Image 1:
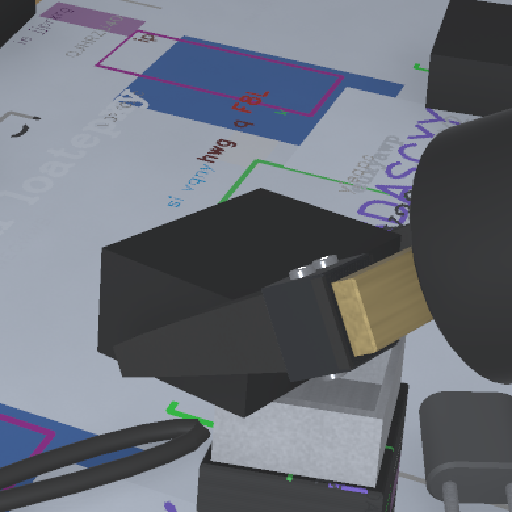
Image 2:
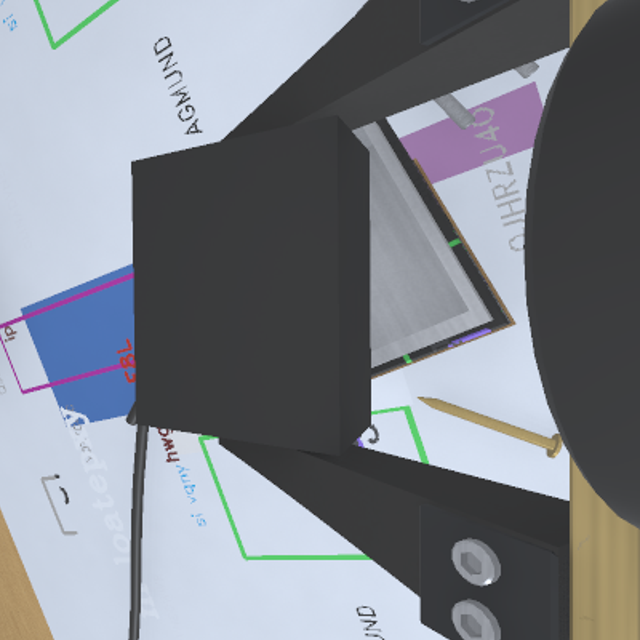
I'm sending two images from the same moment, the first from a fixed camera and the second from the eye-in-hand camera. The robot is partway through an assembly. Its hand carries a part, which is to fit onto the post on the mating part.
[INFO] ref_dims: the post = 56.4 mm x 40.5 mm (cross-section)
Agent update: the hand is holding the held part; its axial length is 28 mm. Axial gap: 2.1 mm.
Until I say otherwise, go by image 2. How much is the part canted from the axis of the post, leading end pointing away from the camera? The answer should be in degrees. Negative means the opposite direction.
1

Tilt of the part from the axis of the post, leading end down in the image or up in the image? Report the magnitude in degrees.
Up, 1 degree

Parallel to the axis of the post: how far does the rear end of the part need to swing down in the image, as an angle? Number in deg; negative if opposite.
-1

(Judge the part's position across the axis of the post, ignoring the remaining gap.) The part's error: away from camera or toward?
Away from the camera.

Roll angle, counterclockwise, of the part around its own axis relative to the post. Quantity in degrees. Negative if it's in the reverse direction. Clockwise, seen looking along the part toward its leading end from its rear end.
-26

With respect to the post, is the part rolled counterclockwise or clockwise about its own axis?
Clockwise

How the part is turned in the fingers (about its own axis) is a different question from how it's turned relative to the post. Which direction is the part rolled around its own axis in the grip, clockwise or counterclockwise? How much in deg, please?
0 degrees
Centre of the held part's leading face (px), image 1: (249, 341)
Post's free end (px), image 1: (318, 356)
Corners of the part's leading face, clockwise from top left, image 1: (97, 352), (253, 279), (390, 332), (244, 419)
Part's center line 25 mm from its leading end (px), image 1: (256, 252)
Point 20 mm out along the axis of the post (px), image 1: (325, 284)
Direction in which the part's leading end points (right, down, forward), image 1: [-0.09, 0.95, 0.28]
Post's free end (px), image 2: (336, 251)
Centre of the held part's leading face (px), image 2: (272, 292)
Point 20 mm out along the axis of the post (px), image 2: (309, 241)
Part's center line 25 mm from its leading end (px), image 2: (229, 290)
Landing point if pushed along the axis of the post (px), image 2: (275, 292)
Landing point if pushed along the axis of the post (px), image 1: (248, 349)

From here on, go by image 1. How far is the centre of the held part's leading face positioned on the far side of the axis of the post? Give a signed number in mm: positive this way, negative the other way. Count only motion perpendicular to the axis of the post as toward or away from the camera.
1.0

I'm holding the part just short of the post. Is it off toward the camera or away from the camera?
It's off away from the camera.
